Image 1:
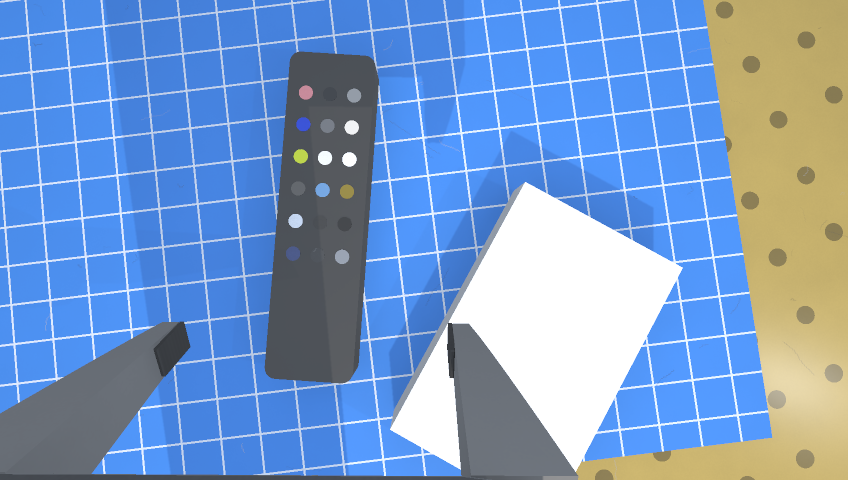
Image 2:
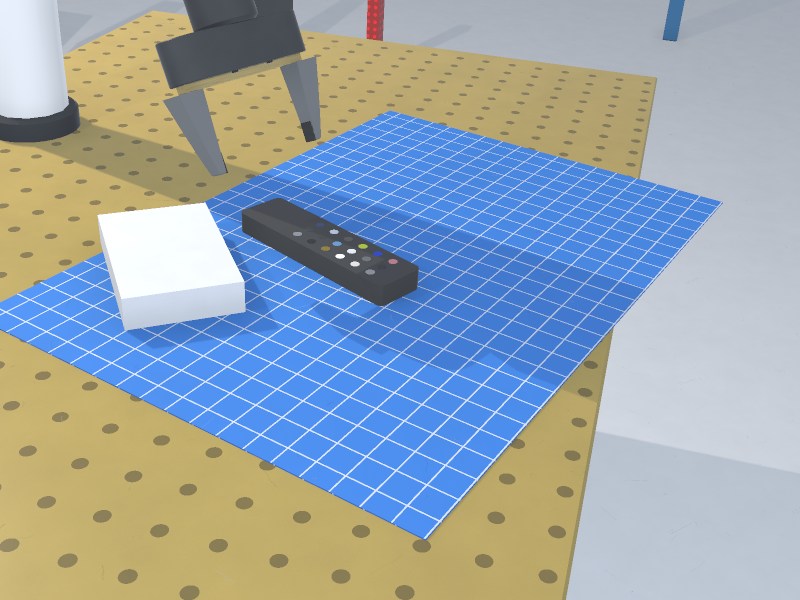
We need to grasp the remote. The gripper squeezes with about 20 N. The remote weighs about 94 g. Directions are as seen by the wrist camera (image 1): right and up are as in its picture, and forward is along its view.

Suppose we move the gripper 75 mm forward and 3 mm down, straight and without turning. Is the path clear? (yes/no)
no

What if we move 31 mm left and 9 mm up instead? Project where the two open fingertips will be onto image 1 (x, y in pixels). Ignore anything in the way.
(98, 306) and (358, 308)

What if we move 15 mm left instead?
(144, 333) and (404, 335)

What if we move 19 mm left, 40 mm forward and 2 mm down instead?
(195, 318) and (398, 319)

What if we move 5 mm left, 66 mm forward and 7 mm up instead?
(252, 290) and (429, 291)

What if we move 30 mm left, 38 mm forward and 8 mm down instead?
(170, 333) and (375, 334)

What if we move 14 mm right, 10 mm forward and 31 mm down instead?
(242, 411) and (484, 412)

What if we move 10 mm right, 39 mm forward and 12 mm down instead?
(261, 341) and (465, 342)

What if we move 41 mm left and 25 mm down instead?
(70, 407) and (330, 408)
